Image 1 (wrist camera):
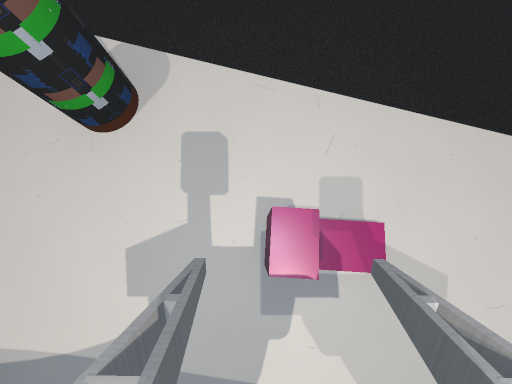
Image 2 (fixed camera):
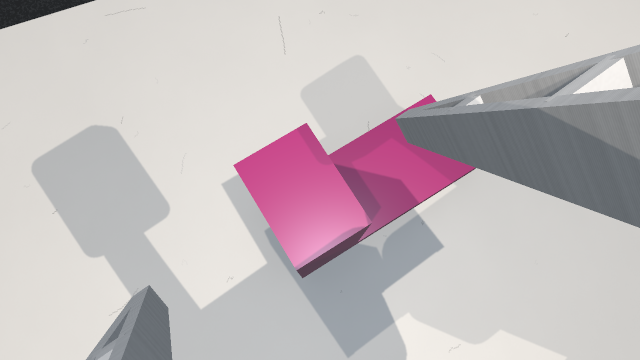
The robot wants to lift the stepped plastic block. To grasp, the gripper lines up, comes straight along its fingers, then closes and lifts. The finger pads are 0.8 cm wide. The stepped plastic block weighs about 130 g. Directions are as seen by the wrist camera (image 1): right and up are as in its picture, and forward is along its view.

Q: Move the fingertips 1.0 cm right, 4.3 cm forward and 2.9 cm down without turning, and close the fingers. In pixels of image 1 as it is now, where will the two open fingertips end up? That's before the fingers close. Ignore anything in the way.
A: [235, 288] and [354, 289]

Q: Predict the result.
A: The fingers miss it, and close on air.

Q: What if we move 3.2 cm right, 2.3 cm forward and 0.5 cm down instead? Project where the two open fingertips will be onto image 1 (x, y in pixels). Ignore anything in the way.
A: [272, 260] and [409, 261]

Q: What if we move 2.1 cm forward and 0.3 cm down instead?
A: [214, 258] and [353, 259]

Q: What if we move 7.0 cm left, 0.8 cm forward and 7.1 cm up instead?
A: [67, 117] and [223, 118]

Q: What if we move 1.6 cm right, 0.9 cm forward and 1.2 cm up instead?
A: [241, 236] and [394, 237]
